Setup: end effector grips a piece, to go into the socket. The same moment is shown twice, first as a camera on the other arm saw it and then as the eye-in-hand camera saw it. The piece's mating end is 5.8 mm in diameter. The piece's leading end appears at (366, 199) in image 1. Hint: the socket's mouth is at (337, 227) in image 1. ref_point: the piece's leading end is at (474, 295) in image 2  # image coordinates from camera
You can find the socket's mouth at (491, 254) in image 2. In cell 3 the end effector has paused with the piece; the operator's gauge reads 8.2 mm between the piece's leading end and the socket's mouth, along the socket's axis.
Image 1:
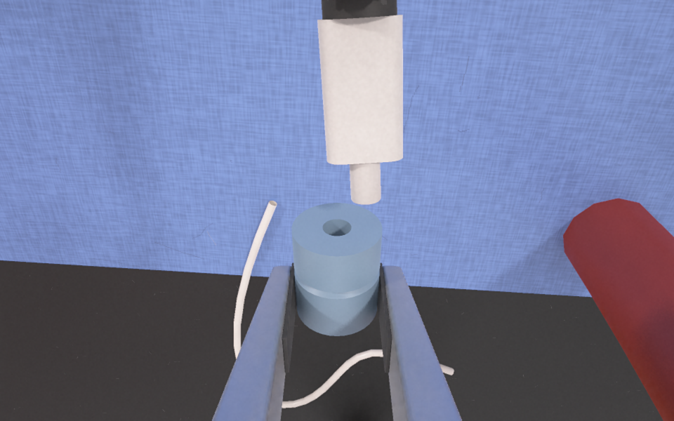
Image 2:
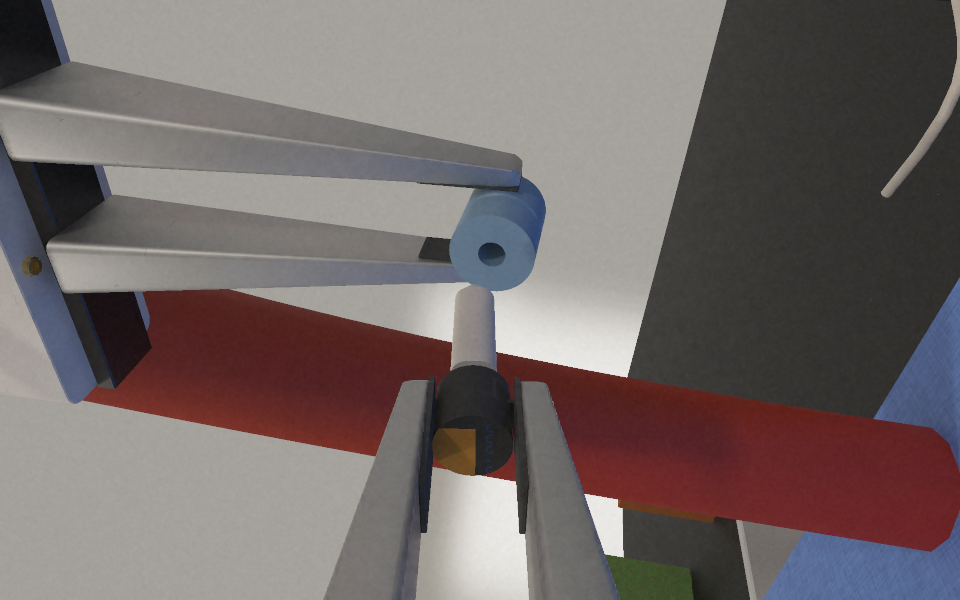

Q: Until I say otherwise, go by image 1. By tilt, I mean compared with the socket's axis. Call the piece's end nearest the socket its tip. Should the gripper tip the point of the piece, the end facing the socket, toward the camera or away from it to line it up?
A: Away from it
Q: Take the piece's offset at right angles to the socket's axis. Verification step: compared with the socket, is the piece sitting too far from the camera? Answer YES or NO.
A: NO
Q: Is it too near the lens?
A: Yes
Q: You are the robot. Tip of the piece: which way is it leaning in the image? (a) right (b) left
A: a
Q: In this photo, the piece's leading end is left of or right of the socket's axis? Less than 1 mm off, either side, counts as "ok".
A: right
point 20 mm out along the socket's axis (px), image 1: (337, 138)
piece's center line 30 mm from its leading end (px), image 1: (360, 33)
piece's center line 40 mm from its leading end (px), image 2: (473, 425)
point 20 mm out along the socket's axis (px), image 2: (473, 306)
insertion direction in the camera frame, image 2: [0.18, -0.55, 0.81]
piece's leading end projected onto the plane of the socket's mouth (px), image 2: (481, 275)
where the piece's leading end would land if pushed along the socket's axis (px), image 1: (364, 233)
